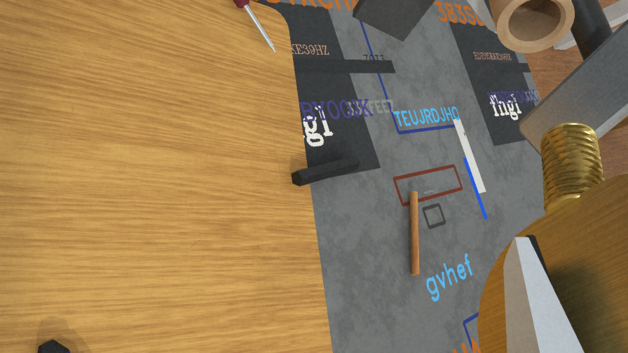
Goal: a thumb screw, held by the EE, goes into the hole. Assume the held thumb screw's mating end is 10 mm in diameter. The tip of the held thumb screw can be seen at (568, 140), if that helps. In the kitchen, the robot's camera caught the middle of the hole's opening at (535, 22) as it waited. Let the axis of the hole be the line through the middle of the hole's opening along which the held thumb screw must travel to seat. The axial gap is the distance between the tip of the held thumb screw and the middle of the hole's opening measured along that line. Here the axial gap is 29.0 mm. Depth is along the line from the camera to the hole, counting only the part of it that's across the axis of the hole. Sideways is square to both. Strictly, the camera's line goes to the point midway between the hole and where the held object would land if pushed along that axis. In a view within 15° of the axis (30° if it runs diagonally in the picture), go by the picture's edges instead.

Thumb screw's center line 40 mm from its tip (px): (589, 340)
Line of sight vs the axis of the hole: 37°
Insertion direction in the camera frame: [0.06, -0.75, 0.65]
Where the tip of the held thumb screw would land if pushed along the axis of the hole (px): (538, 46)
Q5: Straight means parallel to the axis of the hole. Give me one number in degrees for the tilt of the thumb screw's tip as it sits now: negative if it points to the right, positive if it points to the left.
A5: -8°
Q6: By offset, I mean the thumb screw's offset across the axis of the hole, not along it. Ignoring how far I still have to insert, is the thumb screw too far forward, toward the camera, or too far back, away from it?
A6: It's too far back.
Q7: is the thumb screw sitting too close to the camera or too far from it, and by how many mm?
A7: too far from the camera, 6 mm
